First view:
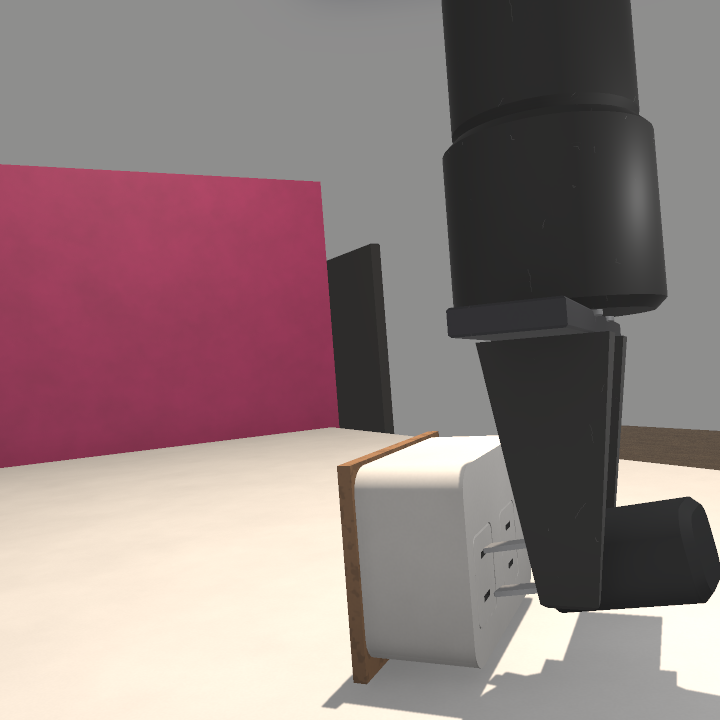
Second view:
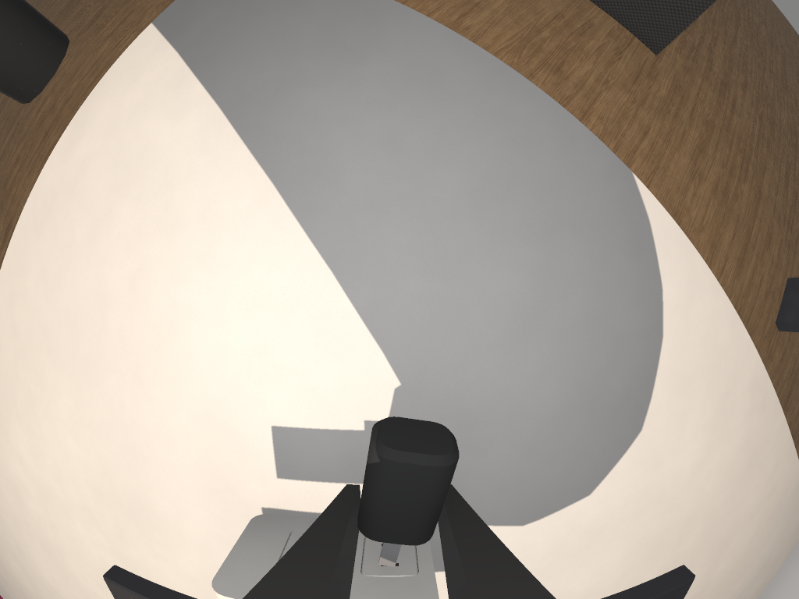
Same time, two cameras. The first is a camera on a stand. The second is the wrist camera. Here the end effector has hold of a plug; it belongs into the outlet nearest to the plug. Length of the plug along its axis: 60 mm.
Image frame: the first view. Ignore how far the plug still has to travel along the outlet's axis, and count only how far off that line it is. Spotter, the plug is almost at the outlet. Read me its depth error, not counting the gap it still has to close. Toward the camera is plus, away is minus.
-1 mm

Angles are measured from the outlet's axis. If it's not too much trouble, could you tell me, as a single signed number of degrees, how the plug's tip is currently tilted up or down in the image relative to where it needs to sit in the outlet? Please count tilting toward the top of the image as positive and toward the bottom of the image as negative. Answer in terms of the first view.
-7.7°

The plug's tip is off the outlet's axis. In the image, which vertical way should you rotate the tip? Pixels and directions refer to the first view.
Up

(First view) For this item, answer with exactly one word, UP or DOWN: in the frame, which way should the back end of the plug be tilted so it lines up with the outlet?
DOWN

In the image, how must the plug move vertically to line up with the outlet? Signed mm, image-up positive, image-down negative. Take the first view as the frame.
-1 mm

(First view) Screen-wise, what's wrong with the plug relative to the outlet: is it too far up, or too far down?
It's too far up on the screen.

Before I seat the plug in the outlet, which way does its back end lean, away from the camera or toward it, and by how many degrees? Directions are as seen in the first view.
Toward the camera, by 12.3 degrees.

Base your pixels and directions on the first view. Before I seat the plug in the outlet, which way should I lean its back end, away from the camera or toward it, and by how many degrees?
Away from the camera, by 12.3 degrees.

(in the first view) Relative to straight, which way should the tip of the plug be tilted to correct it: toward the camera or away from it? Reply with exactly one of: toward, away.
toward
